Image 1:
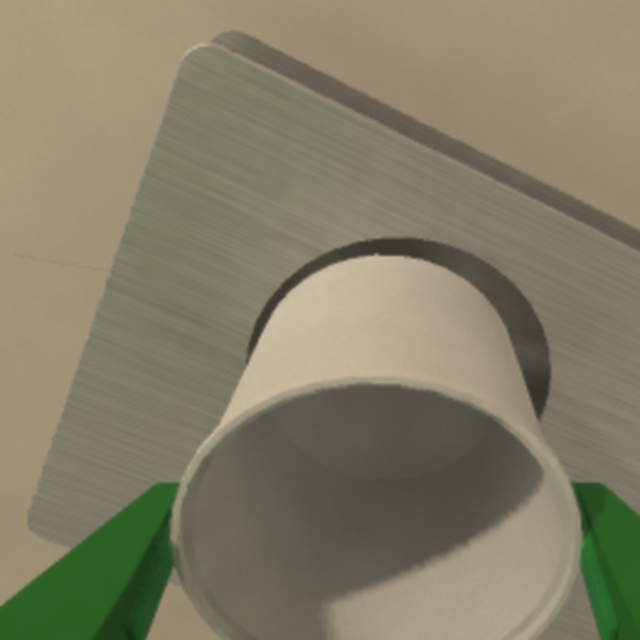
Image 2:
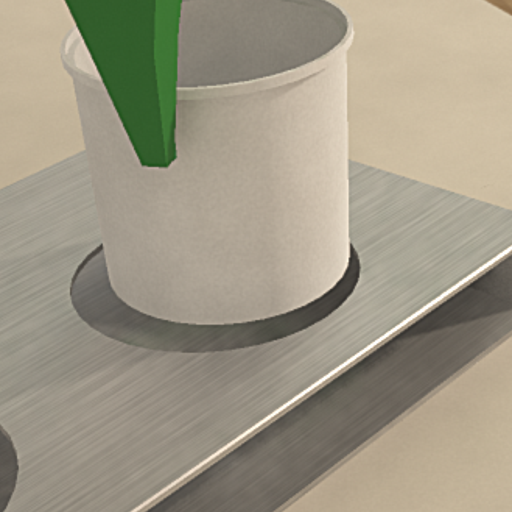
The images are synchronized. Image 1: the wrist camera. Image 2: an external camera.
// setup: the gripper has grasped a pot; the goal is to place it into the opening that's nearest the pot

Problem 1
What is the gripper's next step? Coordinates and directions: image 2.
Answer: It's lined up and straight, so guide it straight in.
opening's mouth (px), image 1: [398, 382]
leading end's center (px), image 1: [386, 376]
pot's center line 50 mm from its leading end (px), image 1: [377, 544]
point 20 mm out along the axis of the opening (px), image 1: [397, 436]
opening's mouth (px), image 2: [215, 273]
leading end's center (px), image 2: [228, 261]
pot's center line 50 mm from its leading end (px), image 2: [207, 42]
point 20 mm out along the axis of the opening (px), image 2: [206, 189]
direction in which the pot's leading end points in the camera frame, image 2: [0.07, 0.89, 0.45]
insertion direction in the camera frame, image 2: [0.07, 0.89, 0.45]
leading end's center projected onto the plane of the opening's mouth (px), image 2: [229, 268]
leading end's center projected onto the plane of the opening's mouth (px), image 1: [386, 371]
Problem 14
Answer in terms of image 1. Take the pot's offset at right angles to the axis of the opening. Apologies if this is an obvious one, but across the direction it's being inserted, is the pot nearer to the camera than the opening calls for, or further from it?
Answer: nearer
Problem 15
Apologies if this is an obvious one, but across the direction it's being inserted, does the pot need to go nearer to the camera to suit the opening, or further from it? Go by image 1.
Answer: further
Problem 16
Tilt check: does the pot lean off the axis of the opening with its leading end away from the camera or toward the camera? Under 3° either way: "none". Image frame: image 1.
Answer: none
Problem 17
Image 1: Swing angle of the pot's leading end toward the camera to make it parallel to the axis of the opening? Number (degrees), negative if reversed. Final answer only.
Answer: 0
